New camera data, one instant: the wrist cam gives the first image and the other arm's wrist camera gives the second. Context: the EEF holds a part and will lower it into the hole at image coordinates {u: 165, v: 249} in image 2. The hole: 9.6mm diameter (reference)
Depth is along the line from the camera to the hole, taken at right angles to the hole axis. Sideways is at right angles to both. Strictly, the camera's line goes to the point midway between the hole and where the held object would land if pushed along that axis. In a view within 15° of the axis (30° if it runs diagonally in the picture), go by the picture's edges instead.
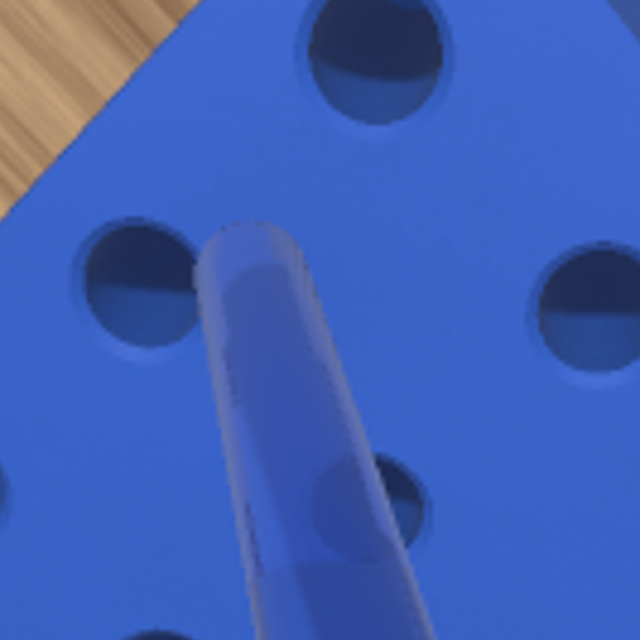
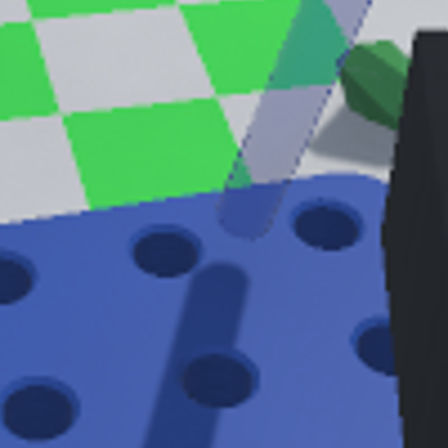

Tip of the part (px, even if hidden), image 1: (250, 273)
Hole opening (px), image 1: (141, 292)
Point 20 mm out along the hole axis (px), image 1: (83, 389)
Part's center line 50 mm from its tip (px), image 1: (332, 592)
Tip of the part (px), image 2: (241, 219)
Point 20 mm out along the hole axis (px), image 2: (172, 145)
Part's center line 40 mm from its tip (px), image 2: (328, 18)
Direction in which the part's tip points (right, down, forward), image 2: [-0.21, 0.73, 0.65]
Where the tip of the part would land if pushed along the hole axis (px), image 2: (238, 257)
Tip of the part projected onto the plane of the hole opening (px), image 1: (264, 242)

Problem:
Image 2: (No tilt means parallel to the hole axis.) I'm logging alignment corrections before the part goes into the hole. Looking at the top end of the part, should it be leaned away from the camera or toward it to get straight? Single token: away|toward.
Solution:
away

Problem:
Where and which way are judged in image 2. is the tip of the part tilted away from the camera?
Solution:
yes

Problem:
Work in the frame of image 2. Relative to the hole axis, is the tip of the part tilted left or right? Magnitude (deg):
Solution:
Left, 12°

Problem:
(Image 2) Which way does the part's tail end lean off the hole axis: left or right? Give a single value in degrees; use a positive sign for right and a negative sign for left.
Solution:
12

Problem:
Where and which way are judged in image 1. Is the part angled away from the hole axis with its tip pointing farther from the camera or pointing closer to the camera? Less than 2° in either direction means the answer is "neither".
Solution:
Farther

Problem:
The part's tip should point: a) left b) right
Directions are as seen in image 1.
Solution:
b

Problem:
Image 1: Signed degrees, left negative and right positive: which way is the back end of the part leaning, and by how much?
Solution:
+11°
